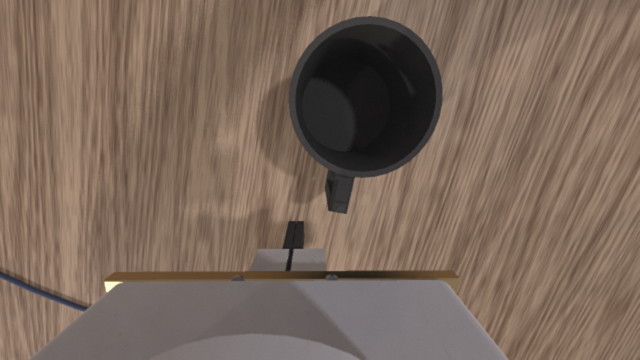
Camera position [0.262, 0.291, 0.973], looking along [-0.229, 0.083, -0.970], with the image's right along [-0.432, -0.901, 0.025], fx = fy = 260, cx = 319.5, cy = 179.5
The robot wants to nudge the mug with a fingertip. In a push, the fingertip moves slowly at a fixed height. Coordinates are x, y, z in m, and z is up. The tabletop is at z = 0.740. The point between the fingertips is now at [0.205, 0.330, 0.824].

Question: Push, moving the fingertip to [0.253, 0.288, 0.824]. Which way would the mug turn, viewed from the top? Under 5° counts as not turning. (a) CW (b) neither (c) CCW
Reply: a

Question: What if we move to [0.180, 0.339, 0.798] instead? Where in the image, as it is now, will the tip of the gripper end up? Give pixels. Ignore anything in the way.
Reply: [303, 248]

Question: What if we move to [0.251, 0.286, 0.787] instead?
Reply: [326, 127]

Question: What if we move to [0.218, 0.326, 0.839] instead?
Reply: [291, 219]

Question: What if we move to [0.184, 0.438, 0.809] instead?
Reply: [177, 306]

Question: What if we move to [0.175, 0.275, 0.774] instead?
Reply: [377, 205]

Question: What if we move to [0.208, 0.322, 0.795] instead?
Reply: [306, 204]

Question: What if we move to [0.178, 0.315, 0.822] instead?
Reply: [335, 253]

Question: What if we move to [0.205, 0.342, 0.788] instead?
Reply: [285, 215]
